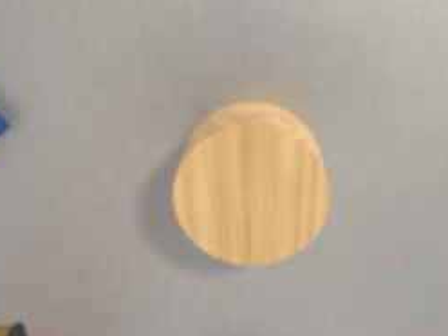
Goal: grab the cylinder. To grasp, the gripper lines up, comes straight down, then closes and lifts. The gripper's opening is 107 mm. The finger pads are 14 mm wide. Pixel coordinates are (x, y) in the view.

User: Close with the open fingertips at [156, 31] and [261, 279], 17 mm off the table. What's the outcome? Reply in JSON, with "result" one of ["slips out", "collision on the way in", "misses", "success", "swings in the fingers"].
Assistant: {"result": "success"}
